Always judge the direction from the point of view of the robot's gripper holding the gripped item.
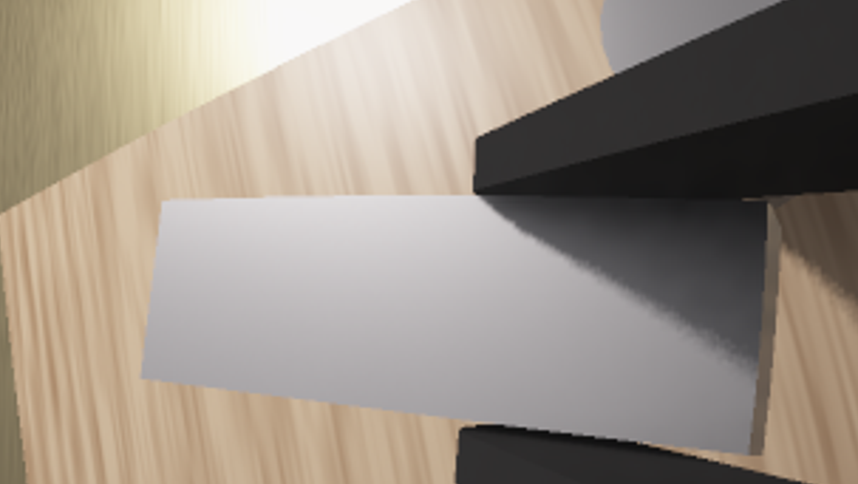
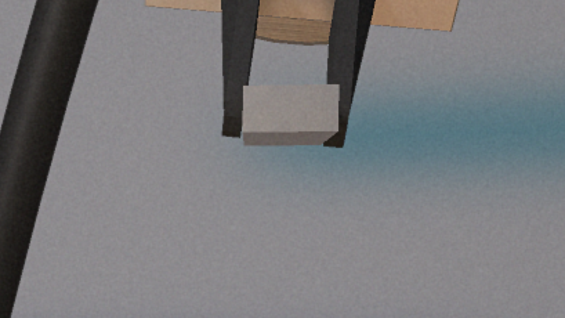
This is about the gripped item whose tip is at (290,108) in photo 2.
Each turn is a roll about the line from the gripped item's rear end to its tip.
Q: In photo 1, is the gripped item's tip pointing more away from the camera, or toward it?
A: Away
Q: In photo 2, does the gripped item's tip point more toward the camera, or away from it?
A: Toward
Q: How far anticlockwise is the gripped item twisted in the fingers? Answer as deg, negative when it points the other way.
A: -6
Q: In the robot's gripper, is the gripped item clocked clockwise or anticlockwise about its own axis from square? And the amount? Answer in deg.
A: Clockwise, 6 degrees
